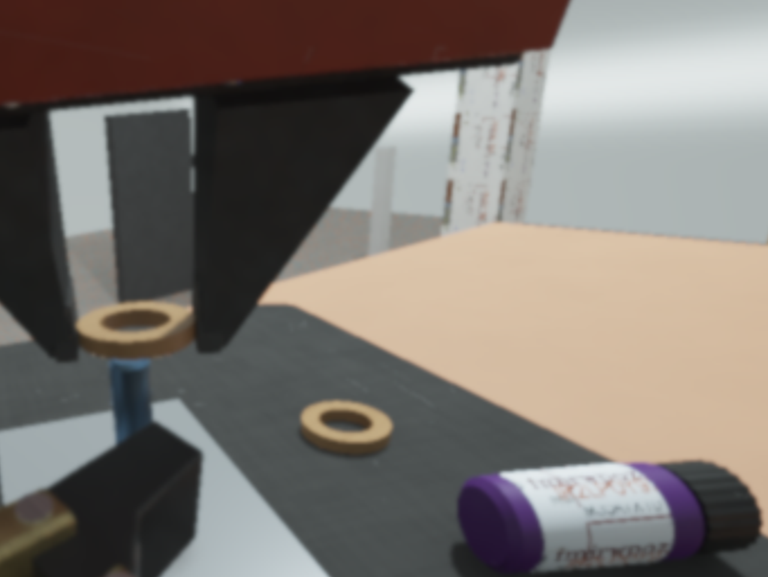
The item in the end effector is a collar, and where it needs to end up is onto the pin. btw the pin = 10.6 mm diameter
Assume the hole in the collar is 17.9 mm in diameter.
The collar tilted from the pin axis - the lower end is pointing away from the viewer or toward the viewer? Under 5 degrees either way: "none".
none
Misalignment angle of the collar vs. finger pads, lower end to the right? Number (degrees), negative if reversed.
0
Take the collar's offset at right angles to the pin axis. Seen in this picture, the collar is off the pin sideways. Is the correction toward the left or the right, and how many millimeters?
Toward the left, 2.2 mm
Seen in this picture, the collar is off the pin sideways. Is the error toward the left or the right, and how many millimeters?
Toward the right, 2.2 mm
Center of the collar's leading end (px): (136, 338)
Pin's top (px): (128, 357)
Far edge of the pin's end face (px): (128, 351)
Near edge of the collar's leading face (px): (138, 360)
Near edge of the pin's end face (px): (129, 364)
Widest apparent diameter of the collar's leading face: 116 px
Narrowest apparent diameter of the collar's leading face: 41 px
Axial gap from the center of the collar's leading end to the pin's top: 5.2 mm
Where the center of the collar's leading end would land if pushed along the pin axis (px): (137, 357)
